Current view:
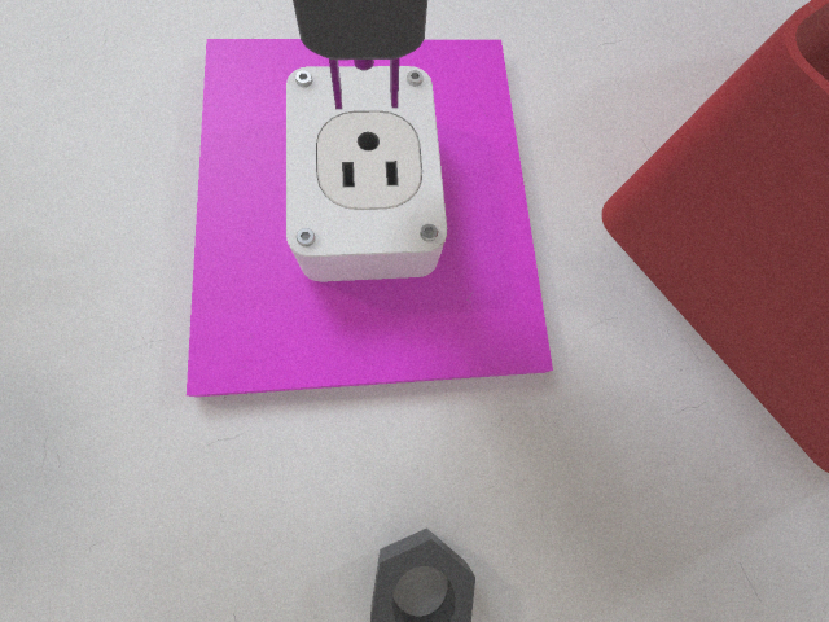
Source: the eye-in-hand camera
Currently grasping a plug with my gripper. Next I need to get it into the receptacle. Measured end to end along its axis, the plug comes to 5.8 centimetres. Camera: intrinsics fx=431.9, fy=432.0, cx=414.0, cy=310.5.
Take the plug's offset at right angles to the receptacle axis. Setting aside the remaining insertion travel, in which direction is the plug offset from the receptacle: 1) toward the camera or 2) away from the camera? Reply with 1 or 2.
2

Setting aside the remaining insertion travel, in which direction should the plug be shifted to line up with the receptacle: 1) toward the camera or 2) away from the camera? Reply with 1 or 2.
1

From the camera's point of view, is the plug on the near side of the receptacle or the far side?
The far side.

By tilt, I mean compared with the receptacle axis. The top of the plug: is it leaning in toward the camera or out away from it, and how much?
Out away from the camera, 6 degrees
